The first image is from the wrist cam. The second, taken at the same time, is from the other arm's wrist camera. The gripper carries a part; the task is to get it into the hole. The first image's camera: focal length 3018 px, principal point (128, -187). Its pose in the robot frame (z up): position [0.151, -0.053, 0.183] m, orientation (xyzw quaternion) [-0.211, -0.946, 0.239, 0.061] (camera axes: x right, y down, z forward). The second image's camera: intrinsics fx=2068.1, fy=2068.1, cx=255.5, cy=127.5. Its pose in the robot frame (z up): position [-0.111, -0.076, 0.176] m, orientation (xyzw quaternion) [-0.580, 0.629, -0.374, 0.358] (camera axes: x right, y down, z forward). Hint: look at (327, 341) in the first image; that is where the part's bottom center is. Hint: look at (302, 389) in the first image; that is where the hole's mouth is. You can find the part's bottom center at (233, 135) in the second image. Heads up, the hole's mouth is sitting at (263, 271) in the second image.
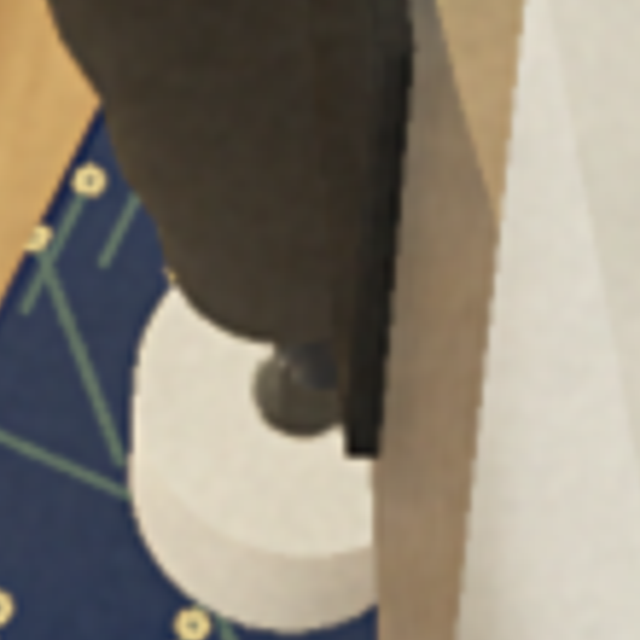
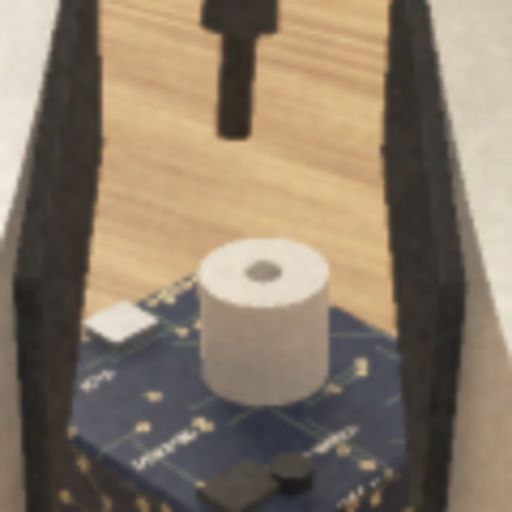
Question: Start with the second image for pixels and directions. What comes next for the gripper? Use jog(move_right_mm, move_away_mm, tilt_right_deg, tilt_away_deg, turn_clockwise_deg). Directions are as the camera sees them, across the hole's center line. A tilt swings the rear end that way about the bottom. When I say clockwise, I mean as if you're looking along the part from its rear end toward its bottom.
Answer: jog(3.6, -1.7, -5, -10, 0)
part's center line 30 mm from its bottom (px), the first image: (229, 71)
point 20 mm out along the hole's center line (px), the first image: (331, 252)
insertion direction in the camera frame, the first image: [-0.01, 0.48, 0.88]
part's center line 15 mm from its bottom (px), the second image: (239, 22)
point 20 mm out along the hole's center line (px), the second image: (261, 137)
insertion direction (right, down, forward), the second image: [0.02, 0.89, 0.46]
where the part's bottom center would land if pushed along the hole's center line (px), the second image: (236, 265)
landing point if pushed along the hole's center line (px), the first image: (299, 466)

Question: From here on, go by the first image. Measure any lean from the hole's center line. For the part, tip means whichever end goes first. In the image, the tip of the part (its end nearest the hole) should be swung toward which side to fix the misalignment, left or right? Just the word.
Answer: left

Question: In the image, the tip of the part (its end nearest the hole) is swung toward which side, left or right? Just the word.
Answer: right
